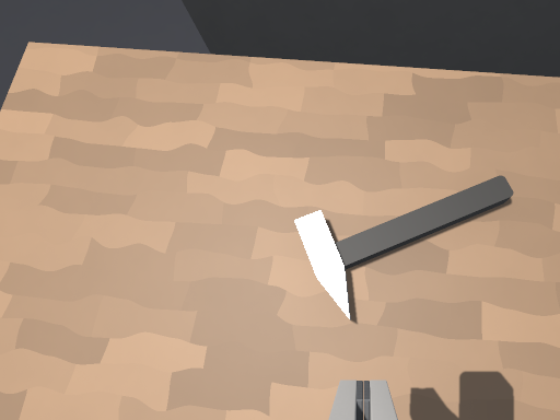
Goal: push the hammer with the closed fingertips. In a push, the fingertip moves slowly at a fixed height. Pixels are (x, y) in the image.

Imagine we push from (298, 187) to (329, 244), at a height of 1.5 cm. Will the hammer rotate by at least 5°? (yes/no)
no
